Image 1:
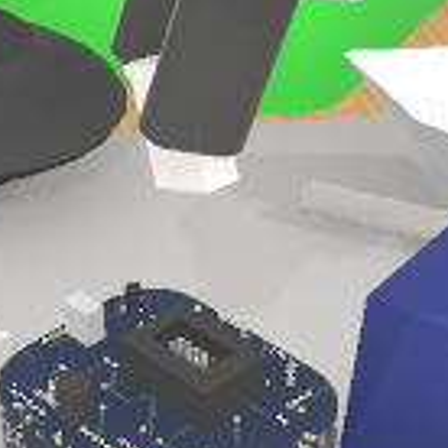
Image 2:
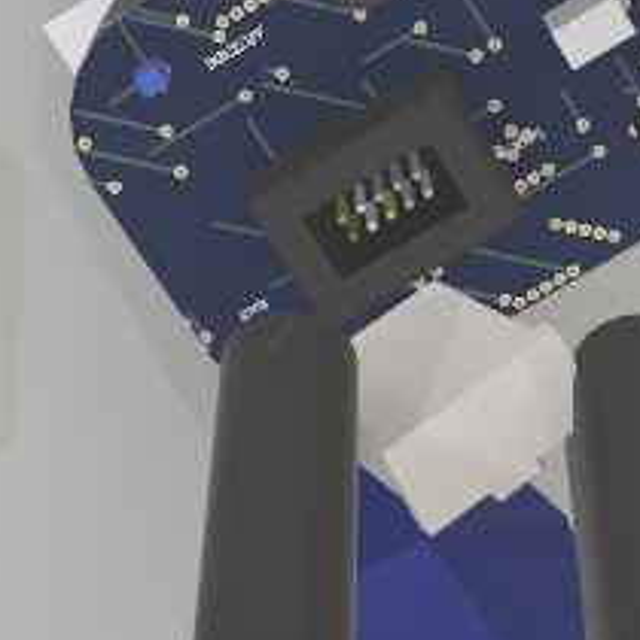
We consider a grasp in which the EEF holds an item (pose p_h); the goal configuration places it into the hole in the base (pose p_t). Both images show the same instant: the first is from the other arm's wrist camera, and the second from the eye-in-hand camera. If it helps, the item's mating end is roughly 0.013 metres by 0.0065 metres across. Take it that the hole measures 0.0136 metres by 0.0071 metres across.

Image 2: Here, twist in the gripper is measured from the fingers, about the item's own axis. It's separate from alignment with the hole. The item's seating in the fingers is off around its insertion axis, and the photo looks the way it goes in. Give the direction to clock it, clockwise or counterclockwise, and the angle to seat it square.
clockwise, 30.8°
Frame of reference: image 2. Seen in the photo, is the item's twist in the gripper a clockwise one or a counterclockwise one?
It's a counterclockwise twist.
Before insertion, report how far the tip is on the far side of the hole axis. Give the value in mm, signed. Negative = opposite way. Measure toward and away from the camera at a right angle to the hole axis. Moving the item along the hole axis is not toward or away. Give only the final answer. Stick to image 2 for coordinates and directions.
+1
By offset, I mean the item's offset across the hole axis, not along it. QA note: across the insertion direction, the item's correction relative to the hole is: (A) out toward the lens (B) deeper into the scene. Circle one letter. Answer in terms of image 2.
A
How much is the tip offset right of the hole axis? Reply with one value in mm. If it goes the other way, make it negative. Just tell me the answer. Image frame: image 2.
-1
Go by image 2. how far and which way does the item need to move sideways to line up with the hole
1 mm right
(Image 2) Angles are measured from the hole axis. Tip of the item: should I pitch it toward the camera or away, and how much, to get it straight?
Toward, 6.1°
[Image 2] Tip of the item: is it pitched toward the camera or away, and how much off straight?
Away, 6.1°
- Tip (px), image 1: (197, 184)
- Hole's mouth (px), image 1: (191, 344)
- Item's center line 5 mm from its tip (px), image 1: (190, 154)
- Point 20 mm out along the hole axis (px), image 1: (189, 248)
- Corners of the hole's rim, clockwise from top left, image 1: (149, 336), (179, 318), (234, 352), (204, 371)
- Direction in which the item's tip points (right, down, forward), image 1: [0.25, 0.91, 0.32]
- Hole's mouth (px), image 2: (385, 211)
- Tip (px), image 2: (384, 361)
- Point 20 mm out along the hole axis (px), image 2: (393, 286)
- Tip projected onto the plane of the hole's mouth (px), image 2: (372, 226)
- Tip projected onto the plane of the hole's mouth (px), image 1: (201, 346)
